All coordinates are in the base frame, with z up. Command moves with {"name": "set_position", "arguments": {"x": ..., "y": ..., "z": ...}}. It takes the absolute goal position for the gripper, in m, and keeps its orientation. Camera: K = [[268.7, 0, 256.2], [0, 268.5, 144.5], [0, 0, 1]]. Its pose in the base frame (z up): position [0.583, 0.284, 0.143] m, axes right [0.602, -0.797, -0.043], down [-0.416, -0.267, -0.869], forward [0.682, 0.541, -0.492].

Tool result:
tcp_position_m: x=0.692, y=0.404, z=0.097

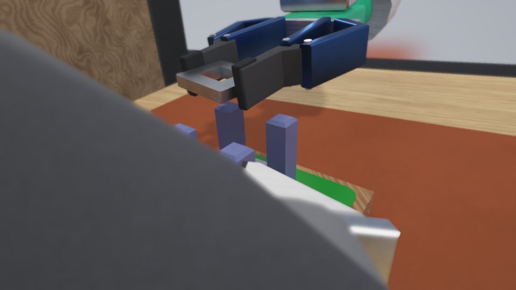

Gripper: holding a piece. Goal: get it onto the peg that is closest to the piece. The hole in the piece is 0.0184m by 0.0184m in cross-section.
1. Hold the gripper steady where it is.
{"name": "set_position", "arguments": {"x": 0.692, "y": 0.404, "z": 0.097}}
